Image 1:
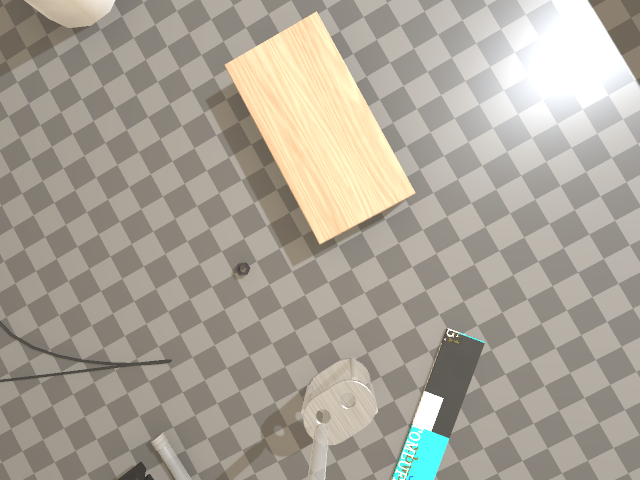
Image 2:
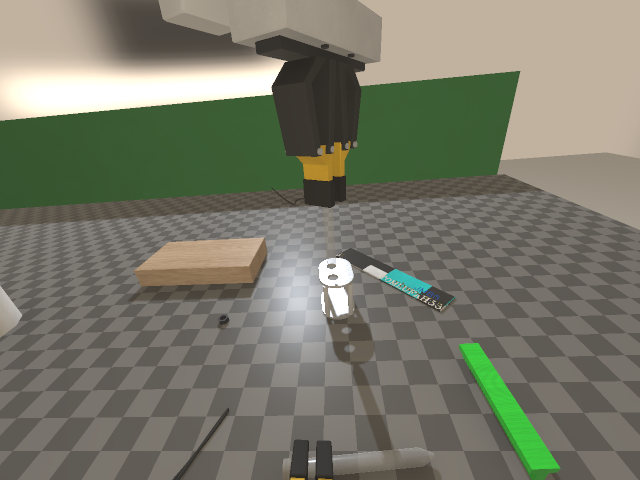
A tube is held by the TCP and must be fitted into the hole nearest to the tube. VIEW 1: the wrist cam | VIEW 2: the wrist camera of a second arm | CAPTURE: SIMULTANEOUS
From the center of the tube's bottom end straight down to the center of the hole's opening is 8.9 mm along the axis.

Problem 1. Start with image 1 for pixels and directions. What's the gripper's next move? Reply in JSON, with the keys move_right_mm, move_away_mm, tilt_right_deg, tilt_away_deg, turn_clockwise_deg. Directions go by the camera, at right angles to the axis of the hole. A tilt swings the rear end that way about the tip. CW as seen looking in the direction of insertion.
{"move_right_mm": -0.1, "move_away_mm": 0.2, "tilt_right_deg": 0, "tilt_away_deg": 0, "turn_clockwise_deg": 0}
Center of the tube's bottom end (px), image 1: (322, 424)
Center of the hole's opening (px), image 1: (323, 417)
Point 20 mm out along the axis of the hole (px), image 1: (321, 435)
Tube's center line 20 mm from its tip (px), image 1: (320, 443)
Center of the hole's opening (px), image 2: (332, 277)
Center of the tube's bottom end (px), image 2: (332, 269)
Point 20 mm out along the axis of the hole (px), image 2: (331, 259)
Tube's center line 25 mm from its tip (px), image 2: (330, 246)
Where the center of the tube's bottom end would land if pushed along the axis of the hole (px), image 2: (332, 277)
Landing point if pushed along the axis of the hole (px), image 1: (323, 416)
